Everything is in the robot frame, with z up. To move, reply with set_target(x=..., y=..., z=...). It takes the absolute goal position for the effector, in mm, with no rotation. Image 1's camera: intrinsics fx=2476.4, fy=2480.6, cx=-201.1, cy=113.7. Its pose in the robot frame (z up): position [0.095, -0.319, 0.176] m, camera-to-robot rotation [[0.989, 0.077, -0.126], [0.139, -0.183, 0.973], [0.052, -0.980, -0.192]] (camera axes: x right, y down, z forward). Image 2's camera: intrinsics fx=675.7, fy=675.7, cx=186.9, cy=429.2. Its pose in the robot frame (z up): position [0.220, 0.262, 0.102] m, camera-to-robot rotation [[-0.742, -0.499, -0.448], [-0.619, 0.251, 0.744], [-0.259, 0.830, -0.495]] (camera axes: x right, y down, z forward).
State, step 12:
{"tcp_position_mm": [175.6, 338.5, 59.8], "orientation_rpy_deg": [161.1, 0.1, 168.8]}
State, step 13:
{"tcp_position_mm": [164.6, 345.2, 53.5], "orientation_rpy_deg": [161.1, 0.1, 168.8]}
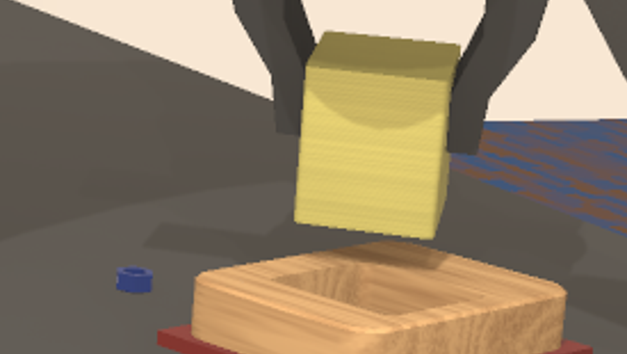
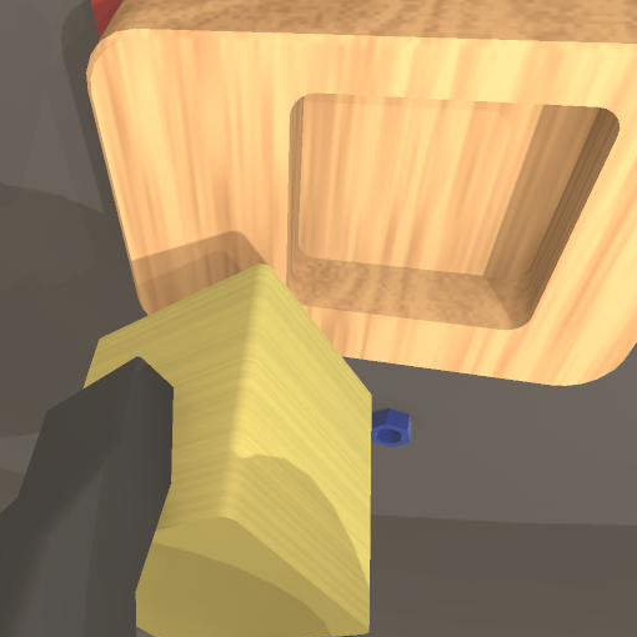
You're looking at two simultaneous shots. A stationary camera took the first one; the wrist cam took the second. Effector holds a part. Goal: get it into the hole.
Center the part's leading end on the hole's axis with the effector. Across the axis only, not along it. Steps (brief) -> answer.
Now at [164.6, 345.2, 53.5]
Move by [-0.3, -36.6, 0.0]
x: 164.6 - 0.3 = 164.3
y: 345.2 - 36.6 = 308.6
z: 53.5 + 0.0 = 53.5
Answer: set_target(x=164.3, y=308.6, z=53.5)
